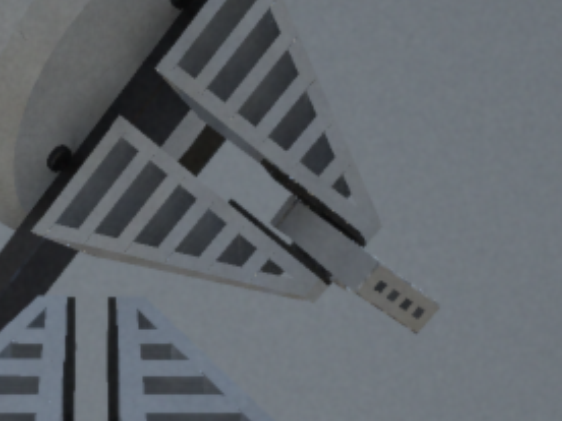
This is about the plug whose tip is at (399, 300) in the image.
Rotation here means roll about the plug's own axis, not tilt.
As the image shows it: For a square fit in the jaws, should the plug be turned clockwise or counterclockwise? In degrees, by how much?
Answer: clockwise, 5°

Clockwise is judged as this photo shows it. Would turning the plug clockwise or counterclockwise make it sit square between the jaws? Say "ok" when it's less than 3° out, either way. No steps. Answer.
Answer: clockwise

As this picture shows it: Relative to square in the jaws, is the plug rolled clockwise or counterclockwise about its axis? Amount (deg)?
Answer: counterclockwise, 5°
